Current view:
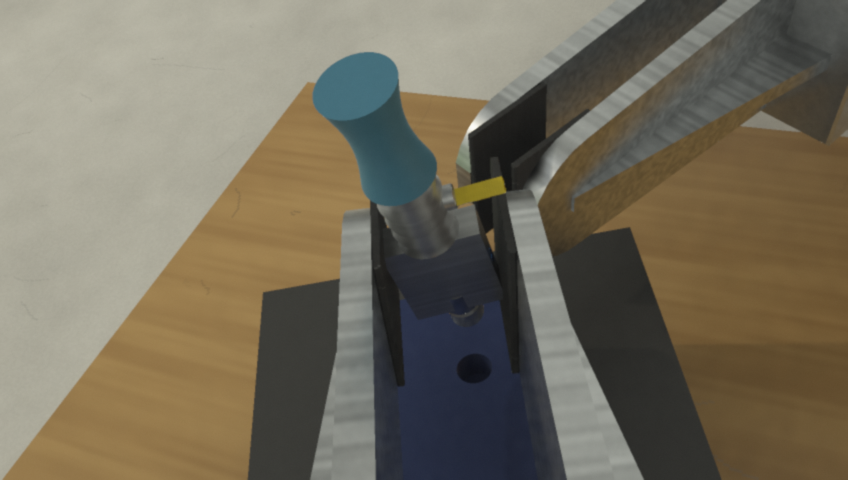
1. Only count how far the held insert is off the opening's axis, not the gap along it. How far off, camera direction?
0.8 mm too far from the camera.

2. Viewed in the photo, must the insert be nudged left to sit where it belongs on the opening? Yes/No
Yes

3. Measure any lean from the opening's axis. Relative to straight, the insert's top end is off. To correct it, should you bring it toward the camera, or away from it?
away

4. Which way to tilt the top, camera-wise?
Away from the camera.

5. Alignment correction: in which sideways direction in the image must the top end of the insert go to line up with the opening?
Right

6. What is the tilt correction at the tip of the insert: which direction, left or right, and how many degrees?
Left, 7°
